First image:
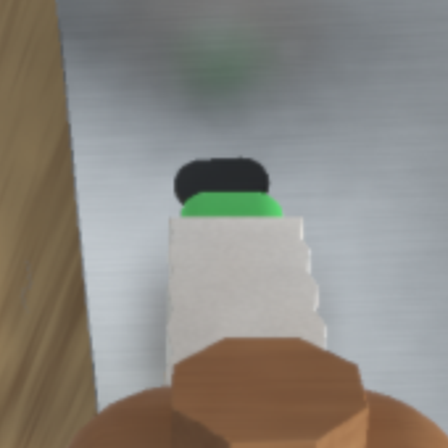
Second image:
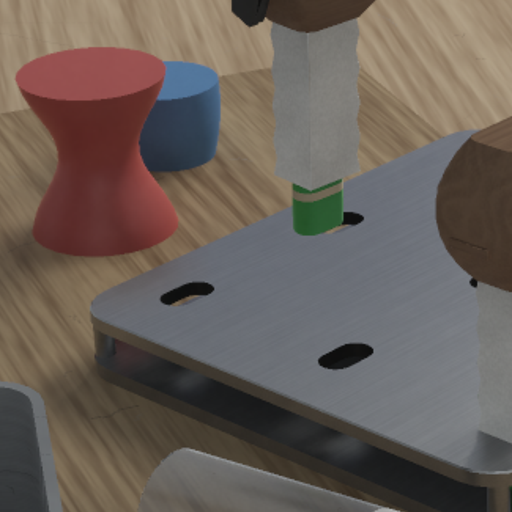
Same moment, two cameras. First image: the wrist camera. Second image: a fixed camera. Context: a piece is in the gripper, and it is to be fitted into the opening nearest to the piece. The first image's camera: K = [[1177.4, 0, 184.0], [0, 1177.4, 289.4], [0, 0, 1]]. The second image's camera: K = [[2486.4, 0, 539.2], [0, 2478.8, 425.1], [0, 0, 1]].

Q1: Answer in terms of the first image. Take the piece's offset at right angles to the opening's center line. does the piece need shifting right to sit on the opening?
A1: no
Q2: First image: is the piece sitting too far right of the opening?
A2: yes
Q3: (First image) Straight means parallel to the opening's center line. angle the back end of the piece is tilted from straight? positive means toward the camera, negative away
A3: -2°
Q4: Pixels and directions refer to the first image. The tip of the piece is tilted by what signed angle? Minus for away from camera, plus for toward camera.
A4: +2°
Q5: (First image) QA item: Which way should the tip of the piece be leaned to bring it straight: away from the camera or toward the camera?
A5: The tip should be leaned 2° away from the camera.
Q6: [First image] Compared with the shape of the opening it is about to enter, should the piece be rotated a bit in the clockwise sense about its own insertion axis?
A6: No
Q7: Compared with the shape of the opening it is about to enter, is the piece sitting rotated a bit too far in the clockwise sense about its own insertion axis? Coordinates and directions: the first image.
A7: Yes
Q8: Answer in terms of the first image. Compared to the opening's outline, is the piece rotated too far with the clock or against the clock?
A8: with
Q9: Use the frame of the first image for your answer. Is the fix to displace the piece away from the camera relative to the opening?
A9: Yes
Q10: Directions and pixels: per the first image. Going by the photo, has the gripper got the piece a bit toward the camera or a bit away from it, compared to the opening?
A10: A bit toward the camera, 7.7 mm.
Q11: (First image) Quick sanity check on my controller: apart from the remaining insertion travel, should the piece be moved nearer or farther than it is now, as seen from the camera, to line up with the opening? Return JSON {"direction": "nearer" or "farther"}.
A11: {"direction": "farther"}
